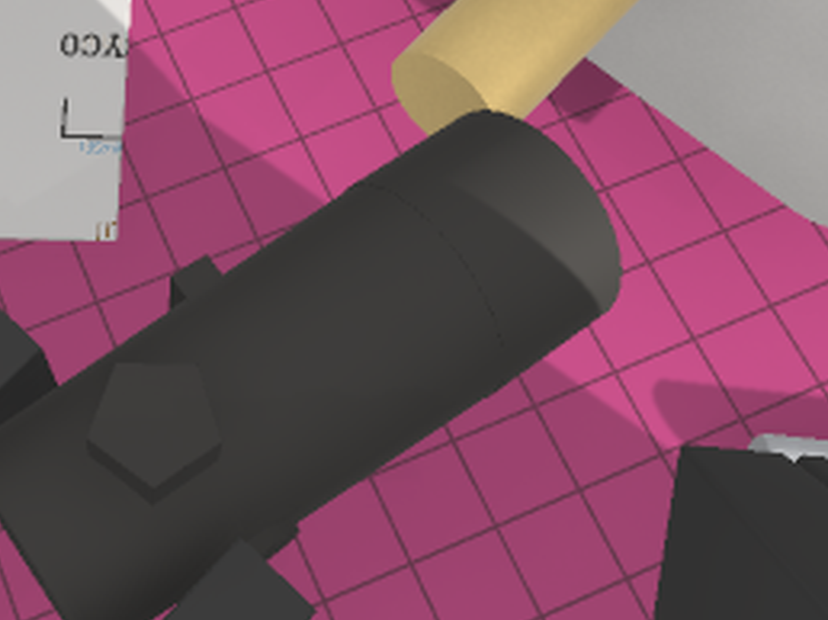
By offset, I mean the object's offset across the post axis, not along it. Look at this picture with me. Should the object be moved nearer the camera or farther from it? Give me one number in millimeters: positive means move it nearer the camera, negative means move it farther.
-3 mm
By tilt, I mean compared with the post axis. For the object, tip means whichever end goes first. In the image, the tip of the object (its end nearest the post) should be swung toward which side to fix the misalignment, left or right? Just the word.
left
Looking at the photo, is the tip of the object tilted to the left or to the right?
To the right.
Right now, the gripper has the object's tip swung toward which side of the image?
Right
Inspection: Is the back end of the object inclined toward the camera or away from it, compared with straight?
The back end is inclined 3.1° toward the camera.
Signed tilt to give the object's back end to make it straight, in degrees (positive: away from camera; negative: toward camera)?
+3.1°
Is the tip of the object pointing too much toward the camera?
No
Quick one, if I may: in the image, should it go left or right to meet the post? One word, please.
left
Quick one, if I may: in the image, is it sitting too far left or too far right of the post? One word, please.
right
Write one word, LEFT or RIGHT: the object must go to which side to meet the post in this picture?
LEFT
